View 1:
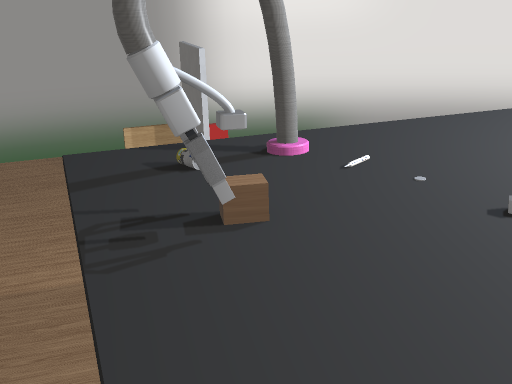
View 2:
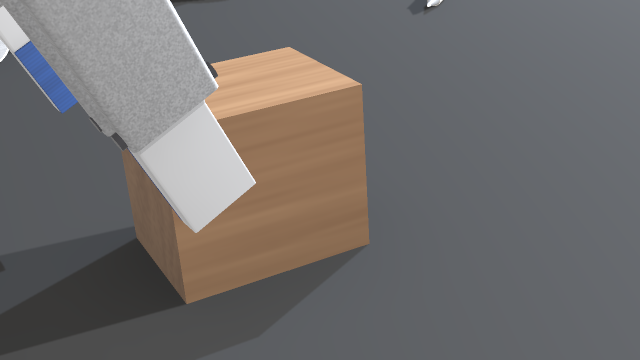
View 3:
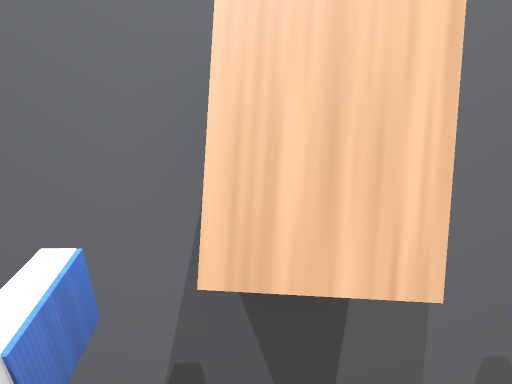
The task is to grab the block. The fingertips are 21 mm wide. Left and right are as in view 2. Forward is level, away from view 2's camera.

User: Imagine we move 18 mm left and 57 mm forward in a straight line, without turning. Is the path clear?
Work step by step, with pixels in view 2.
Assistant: Path of the gripper's tip: (139, 138) to (118, 84)
Height above the table: 49 mm to 49 mm
After 27 mm, a finger hits the block at (219, 137).
Answer: No
